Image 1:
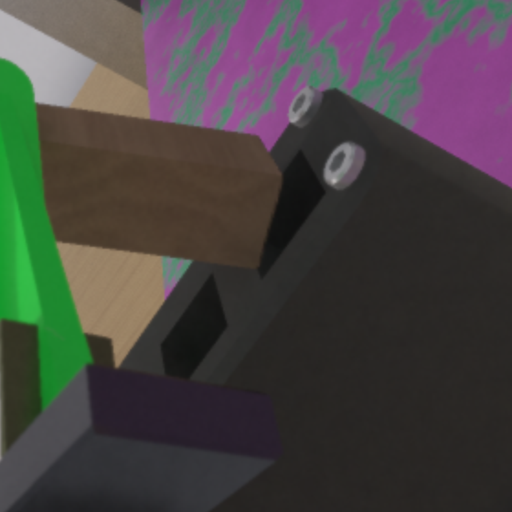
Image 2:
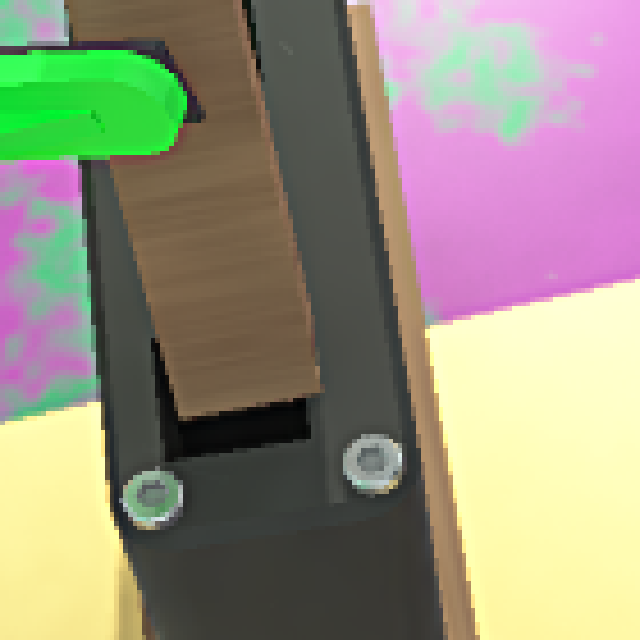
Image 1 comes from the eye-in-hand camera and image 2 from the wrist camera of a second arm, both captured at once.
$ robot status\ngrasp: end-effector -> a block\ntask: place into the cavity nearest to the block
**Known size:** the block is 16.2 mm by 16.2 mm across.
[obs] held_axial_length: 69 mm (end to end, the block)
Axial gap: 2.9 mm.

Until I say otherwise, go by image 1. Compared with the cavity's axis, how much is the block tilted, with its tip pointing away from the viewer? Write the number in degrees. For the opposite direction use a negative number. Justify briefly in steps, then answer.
If it were straight, the block would be seen about 68° from end-on
It's seen about 73° from end-on
Its rear end leans 73 - 68 = 5° away from the viewer, so its tip points toward the viewer
So: -5

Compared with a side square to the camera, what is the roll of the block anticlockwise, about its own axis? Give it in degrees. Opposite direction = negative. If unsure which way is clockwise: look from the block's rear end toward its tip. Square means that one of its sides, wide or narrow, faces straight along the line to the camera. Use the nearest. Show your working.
Across its tip, its midline runs from (249, 241) to (272, 158)
Square to the camera, that would run from (254, 247) to (266, 154)
So it's rolled about 23° clockwise
So: -23

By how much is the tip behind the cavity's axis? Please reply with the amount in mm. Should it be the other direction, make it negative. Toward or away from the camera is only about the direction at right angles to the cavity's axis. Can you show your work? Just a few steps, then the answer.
Image 1: tip at (260, 200), cavity at (281, 212)
Image 2: tip at (248, 366), cavity at (230, 388)
Let g be the gap along the axis, d the offset away from image 1's camera, and s the offset downward in image 1
s ≈ -0.1 mm
In image 1 it looks 3.7 mm out along the axis: 0.92 g + 0.4 d = 3.7
In image 2 it looks 2.6 mm across the axis (right is positive): 0.98 d - 0.18 s = 2.6
Solving: g = 2.9 mm, d = 2.6 mm
So: 2.6

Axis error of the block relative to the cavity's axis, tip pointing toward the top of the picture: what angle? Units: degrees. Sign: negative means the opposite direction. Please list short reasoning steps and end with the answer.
Tip at (260, 200)
30 mm back along its center line: (76, 174)
If it were straight, that would be at (99, 113)
The difference has a component of 64.7 px toward the bottom of the picture
At about 6.39 px/mm, that's 64.7 / 6.39 = 10.1 mm
Its rear end leans asin(10.1 / 30) = 20° that way, so its tip points toward the top of the picture
So: 20
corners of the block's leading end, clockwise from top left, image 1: (261, 140), (283, 177), (260, 264), (240, 221)
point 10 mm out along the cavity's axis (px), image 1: (228, 183)
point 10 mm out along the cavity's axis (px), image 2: (218, 341)
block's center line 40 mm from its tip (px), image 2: (173, 70)
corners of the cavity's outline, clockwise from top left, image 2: (150, 338), (295, 316), (312, 439), (163, 462)
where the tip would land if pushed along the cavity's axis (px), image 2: (251, 380)
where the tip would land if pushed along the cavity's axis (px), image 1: (276, 208)

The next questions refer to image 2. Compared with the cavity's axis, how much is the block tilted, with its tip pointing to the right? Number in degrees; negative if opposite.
0

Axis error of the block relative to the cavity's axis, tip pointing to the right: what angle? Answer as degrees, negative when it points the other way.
0
